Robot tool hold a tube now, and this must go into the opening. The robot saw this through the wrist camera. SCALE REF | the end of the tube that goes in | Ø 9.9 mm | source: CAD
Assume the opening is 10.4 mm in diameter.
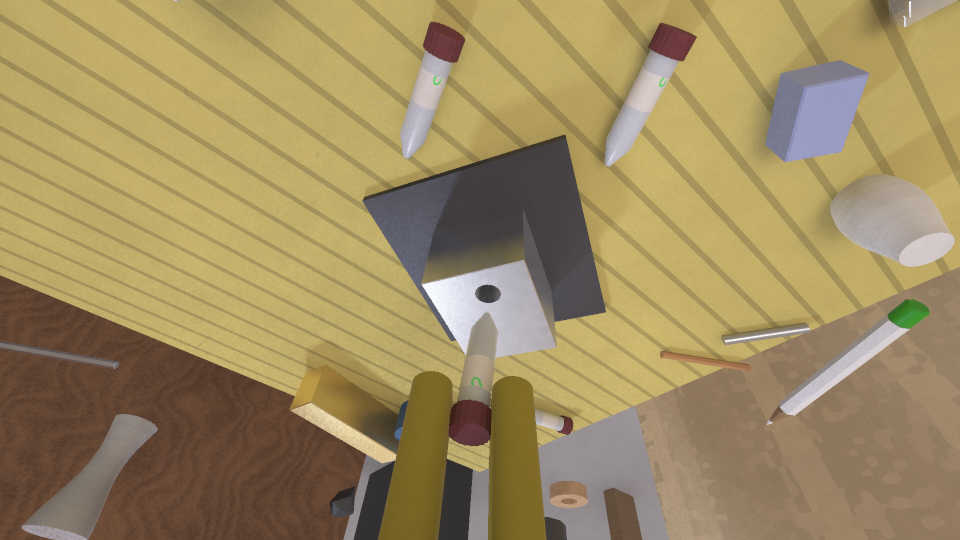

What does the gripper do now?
Tilt the tube's back end 4° to the right and 4° away from the viewer, pivoting on its tip. Move the tube 2.2 mm away from the viewer. Then push it straight in.

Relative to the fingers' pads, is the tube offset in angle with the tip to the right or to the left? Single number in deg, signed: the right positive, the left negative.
5

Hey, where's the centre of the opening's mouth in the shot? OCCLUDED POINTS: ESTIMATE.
(487, 294)

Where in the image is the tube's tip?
(487, 314)

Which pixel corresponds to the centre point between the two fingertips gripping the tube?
(472, 395)

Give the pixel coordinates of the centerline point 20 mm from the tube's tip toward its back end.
(480, 356)

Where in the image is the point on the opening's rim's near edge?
(488, 284)

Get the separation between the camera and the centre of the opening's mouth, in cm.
16.1 cm

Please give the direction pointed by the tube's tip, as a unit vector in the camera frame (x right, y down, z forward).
[0.12, -0.61, 0.78]

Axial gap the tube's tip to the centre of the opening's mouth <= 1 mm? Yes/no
No

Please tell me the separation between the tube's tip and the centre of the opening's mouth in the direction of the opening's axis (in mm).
13.1 mm

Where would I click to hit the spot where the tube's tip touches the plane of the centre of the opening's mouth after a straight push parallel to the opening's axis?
(488, 290)
